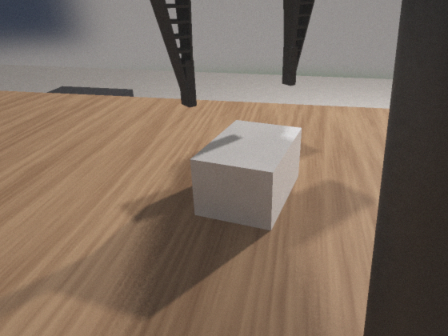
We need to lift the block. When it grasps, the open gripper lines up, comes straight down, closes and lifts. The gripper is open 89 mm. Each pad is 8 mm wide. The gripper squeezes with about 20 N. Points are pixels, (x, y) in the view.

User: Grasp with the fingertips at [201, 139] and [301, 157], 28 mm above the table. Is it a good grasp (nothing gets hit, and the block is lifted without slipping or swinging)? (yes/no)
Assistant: yes
